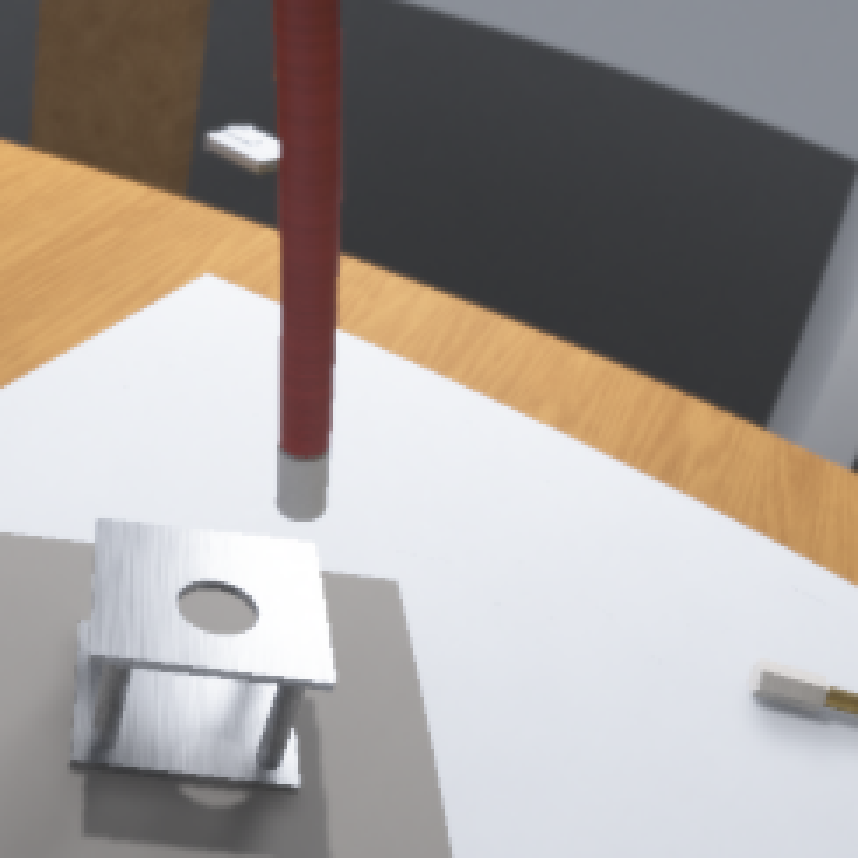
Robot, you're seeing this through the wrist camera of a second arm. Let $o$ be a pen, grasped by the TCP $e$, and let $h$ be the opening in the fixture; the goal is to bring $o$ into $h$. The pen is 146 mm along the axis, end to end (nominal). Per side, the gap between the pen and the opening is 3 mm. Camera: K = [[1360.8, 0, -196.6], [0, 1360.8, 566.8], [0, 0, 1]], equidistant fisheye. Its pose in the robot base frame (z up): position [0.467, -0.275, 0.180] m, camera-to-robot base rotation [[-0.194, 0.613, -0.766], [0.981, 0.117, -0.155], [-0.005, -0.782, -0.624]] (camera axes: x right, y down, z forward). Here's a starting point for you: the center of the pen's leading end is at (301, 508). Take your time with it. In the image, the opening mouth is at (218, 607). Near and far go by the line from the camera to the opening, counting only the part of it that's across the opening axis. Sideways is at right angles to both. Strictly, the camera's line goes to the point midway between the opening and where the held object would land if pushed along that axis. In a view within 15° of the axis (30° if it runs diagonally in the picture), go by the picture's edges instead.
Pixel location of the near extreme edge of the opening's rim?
(210, 632)

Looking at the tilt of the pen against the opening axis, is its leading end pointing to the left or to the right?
Right

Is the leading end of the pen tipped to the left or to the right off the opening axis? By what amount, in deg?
8° right

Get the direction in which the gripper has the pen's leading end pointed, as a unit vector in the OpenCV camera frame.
[0.21, 0.69, 0.69]

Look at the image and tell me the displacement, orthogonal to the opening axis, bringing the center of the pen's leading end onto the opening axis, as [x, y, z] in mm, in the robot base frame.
[-3.3, -9.0, 0.0]

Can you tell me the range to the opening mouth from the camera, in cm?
23.7 cm

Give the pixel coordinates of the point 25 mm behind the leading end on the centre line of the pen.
(306, 386)

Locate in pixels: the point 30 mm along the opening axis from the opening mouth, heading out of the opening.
(251, 462)

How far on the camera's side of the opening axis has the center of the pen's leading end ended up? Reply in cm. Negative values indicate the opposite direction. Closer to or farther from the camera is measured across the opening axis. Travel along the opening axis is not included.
0.13

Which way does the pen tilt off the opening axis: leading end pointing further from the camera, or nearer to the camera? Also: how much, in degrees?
11° further

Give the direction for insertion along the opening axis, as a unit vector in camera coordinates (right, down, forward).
[0.01, 0.78, 0.62]

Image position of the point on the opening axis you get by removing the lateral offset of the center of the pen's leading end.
(245, 489)

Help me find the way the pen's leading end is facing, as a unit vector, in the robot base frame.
[-0.15, 0.18, -0.97]

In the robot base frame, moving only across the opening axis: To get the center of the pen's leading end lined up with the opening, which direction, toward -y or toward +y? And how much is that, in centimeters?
0.90 cm -y

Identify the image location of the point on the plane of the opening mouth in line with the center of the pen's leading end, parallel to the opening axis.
(270, 625)

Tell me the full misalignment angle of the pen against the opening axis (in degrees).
14
